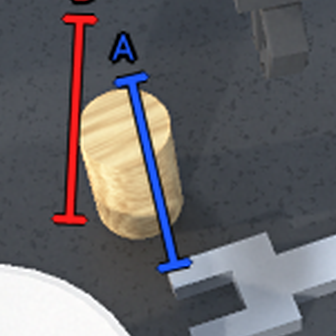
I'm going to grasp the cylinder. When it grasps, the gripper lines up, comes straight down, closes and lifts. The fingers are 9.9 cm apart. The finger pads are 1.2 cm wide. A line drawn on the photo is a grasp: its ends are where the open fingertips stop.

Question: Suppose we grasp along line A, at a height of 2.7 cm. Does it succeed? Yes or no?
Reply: Yes
